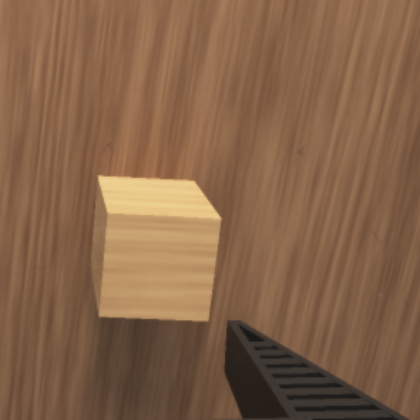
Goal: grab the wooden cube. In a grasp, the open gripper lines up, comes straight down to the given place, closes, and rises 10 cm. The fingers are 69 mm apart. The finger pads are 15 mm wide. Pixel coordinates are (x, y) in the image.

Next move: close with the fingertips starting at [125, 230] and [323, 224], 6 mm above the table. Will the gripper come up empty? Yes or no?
Yes
